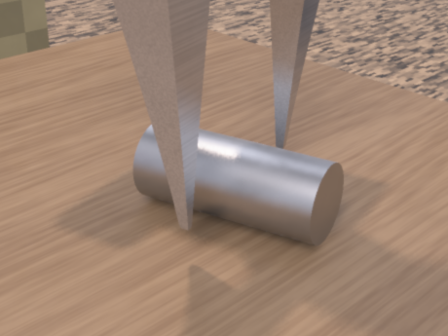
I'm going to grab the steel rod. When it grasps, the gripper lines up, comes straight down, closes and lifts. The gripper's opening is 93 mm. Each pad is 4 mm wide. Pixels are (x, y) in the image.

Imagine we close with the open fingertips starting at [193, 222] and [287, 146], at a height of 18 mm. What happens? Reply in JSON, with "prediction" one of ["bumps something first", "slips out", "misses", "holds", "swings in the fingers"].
{"prediction": "holds"}
